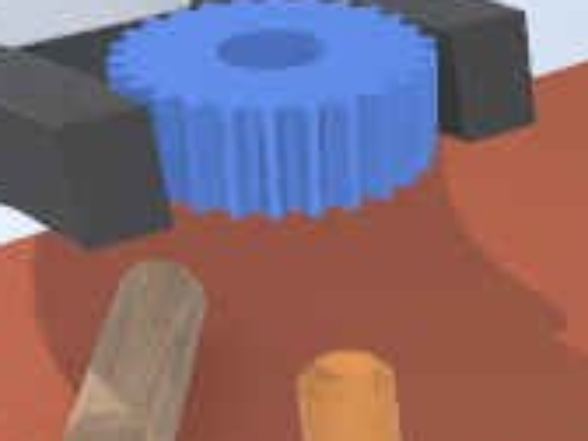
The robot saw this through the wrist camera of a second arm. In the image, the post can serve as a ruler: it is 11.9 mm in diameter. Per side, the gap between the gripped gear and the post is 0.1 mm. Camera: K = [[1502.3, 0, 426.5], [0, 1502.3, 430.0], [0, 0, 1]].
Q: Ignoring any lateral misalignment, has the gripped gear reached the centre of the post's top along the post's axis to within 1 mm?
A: No
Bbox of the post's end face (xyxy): [310, 350, 375, 381]
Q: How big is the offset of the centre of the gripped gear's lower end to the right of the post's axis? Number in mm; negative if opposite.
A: -4.0
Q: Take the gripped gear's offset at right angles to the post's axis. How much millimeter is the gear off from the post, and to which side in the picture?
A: 4.0 mm to the left
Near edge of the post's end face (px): (345, 380)
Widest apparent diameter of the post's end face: 66 px
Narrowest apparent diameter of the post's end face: 29 px
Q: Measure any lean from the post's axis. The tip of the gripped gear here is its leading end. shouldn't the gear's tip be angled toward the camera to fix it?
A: yes
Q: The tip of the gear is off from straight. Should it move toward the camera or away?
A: toward
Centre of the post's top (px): (342, 365)
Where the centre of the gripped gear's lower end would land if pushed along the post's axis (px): (310, 373)
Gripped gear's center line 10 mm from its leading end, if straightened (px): (265, 59)
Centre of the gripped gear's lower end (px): (278, 148)
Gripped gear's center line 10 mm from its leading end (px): (273, 61)
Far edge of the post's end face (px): (340, 351)
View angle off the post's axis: 64 degrees
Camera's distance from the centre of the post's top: 18.3 cm
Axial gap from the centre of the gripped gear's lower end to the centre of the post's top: 28.3 mm
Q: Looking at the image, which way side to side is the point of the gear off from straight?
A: Left
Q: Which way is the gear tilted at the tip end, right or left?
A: Left
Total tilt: 7 degrees
